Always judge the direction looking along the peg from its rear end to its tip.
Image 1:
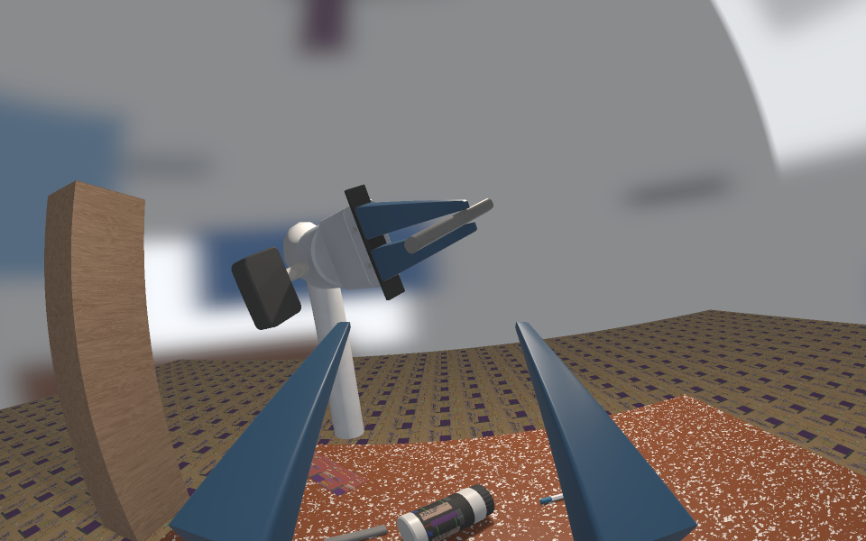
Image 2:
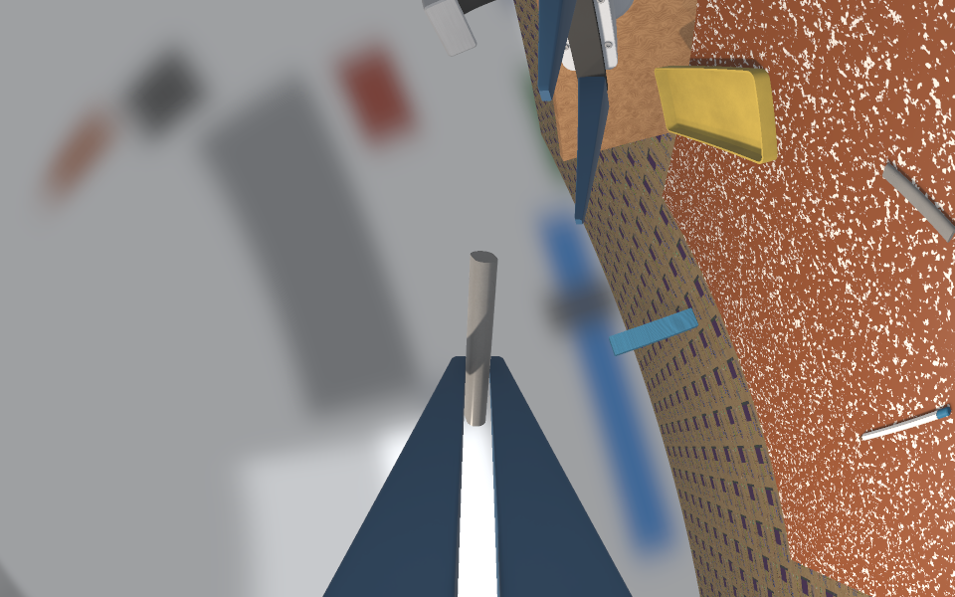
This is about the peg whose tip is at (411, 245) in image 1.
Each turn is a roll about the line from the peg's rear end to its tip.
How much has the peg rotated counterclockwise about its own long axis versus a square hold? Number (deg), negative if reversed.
-16
